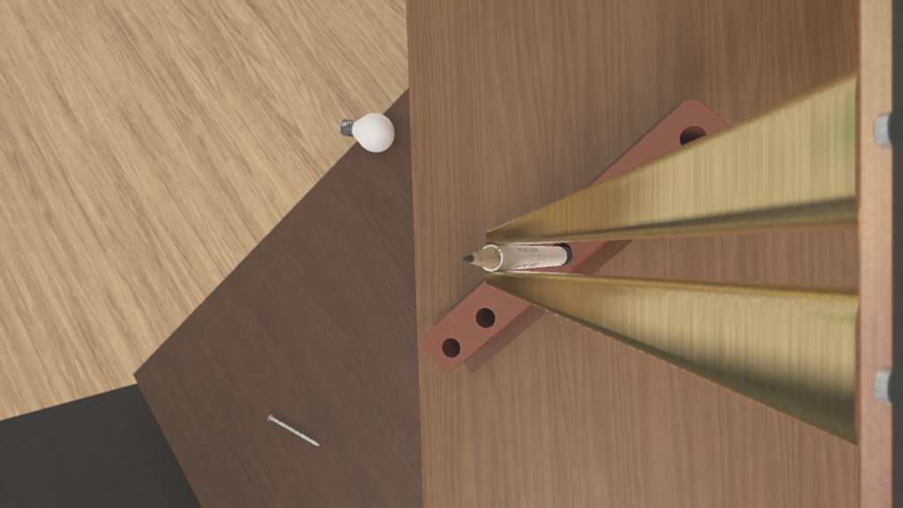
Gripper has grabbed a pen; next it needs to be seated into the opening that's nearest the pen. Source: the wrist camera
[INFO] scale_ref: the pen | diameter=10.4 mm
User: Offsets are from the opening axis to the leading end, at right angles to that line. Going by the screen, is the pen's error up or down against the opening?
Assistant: The error is down on the screen.
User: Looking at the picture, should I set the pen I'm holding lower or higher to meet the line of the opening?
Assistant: higher
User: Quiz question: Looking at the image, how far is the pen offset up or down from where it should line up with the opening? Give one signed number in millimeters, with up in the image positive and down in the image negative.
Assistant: -1.9 mm
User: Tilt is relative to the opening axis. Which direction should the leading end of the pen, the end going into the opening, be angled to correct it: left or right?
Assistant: left
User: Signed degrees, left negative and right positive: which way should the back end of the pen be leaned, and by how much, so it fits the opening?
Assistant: +13°
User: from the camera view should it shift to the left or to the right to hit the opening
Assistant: to the left
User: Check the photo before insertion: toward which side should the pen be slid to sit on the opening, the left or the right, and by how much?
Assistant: The left, 2.9 mm
